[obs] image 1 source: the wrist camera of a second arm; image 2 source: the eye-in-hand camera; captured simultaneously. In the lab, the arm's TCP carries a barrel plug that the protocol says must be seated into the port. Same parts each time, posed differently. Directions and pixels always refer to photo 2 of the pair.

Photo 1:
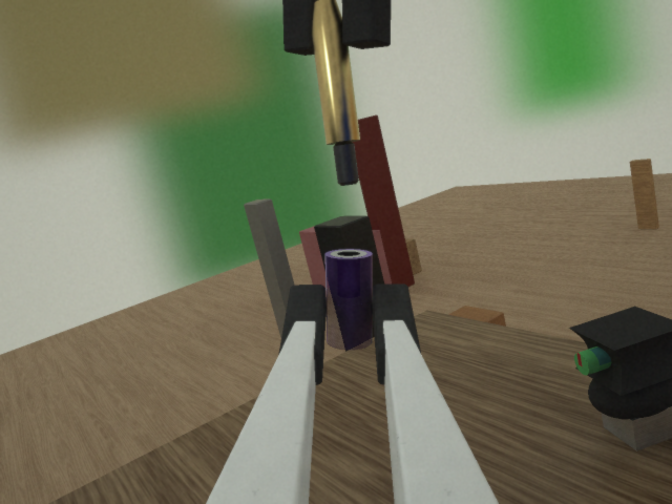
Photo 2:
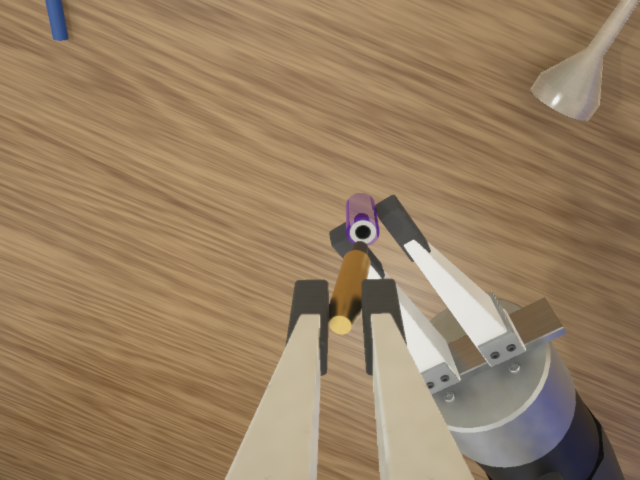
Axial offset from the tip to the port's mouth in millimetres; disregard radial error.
17.5 mm

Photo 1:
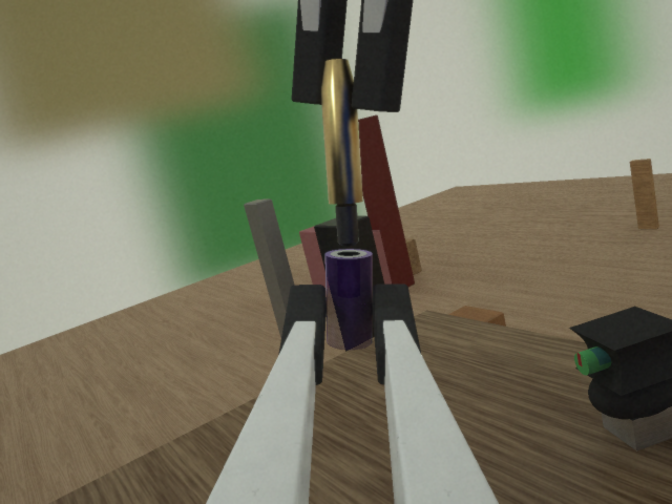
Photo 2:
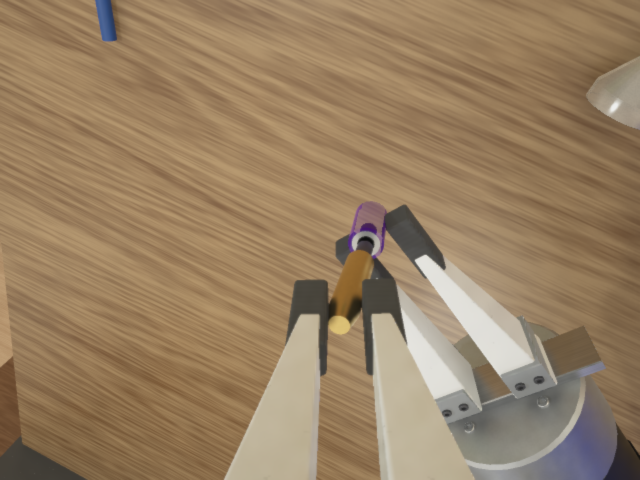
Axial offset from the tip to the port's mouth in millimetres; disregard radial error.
2.4 mm

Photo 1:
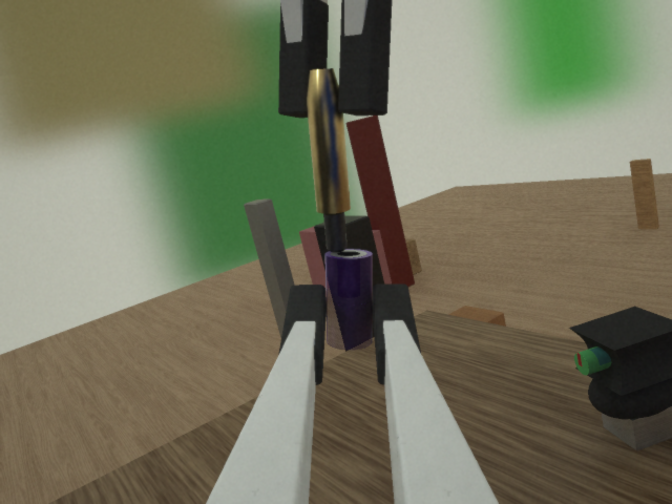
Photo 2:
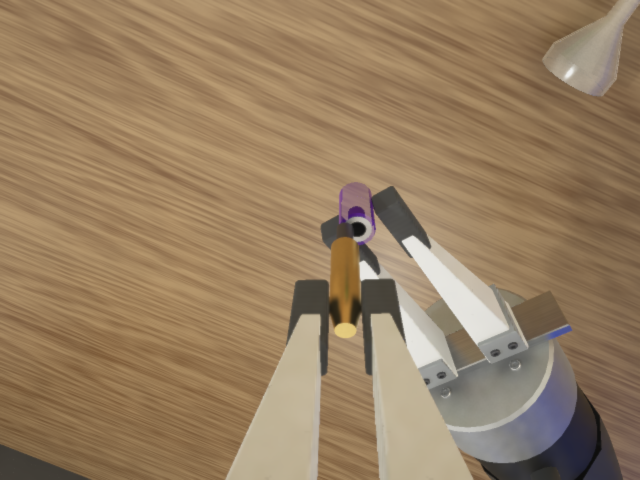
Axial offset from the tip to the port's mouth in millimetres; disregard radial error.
0.4 mm

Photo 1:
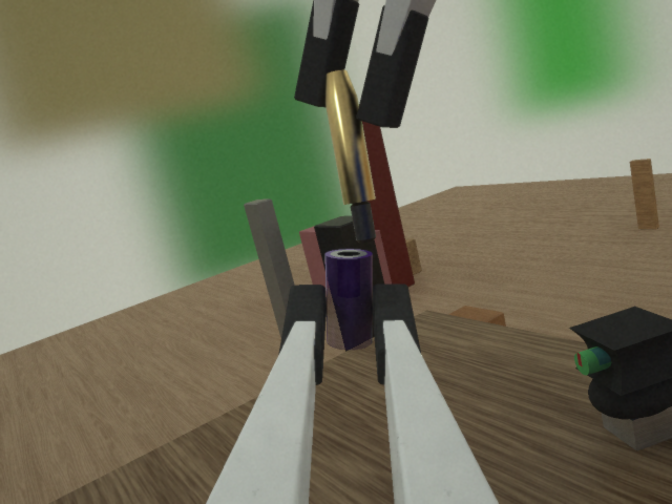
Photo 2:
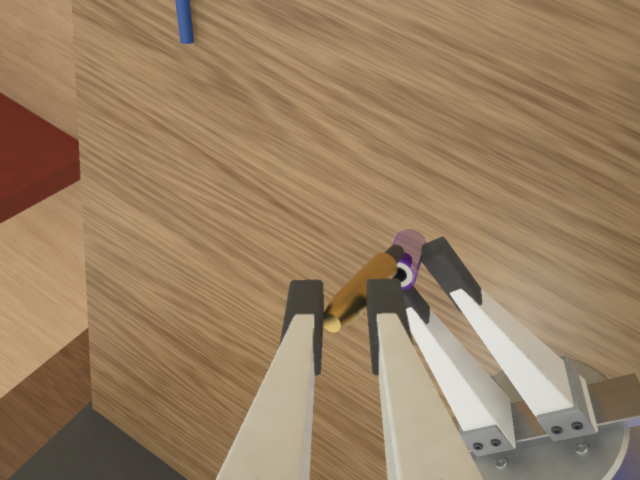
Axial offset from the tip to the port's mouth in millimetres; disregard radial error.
1.5 mm
